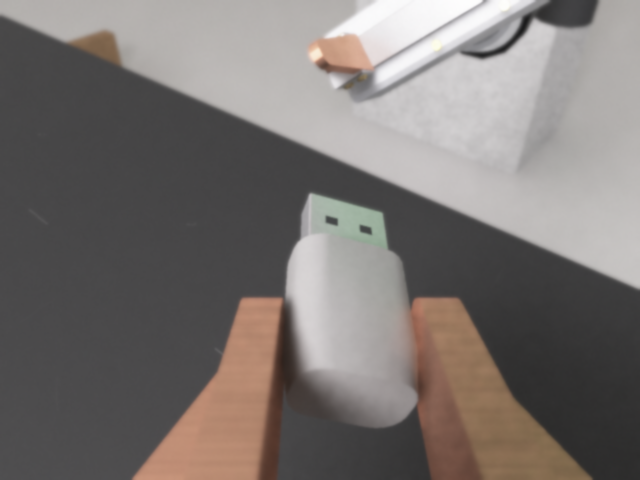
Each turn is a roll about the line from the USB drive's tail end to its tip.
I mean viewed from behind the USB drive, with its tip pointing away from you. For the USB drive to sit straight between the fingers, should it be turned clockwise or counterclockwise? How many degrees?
Counterclockwise, 18°
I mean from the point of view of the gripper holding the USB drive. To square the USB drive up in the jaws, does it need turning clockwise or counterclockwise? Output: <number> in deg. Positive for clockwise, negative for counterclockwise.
-18
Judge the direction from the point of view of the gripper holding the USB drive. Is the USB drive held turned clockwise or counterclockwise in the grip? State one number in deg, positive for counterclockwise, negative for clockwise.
-18
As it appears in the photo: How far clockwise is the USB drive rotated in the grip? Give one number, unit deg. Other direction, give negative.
+18
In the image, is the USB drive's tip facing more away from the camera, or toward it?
Away
